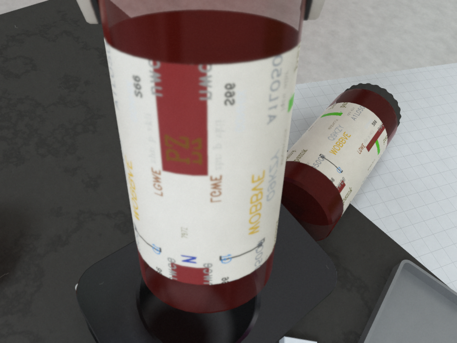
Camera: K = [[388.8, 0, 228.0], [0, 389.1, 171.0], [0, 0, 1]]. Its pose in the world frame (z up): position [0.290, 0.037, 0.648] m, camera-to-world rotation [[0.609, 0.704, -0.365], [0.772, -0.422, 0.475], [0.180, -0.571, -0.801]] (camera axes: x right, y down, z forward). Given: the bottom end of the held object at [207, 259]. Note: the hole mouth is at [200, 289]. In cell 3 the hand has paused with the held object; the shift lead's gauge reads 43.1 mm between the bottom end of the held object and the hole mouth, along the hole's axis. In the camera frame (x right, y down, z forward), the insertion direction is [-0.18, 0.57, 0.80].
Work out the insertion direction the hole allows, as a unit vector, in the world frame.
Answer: [0.00, 0.00, -1.00]
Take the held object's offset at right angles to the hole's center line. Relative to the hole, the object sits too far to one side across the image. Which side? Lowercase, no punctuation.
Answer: left
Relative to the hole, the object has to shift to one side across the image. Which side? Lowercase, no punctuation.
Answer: right
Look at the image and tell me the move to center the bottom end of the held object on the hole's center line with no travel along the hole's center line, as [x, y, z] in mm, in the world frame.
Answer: [1.6, 1.1, 0.0]
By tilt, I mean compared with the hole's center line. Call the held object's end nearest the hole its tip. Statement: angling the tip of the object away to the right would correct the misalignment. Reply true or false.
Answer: false
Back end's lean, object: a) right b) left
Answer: b
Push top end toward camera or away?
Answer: toward
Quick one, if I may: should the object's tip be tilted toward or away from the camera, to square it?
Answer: Away
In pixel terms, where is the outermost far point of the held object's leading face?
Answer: [225, 220]
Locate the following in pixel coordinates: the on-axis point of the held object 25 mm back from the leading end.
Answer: [206, 220]
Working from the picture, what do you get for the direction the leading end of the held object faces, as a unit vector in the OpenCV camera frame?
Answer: [-0.02, 0.82, 0.57]
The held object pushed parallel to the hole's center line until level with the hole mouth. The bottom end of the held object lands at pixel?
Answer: [196, 288]
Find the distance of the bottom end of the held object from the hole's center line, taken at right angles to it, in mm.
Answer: 2.0 mm
